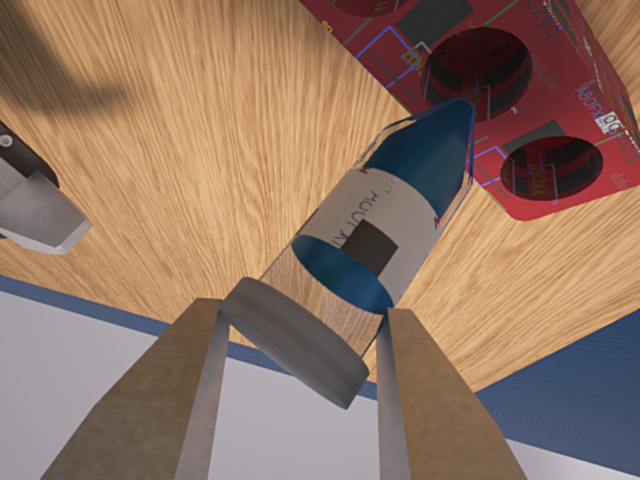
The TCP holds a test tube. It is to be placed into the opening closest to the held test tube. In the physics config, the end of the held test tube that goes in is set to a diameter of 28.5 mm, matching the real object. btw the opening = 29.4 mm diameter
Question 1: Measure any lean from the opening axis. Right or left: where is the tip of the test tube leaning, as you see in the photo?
right
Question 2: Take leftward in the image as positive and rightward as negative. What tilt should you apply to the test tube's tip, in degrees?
22°
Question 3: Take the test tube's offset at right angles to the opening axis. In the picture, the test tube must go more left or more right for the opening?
More right
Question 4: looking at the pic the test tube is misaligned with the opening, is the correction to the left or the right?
to the right
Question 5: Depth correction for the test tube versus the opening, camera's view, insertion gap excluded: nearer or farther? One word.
nearer
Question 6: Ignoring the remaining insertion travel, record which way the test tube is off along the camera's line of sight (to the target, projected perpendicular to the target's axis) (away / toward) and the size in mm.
Away, 6.5 mm
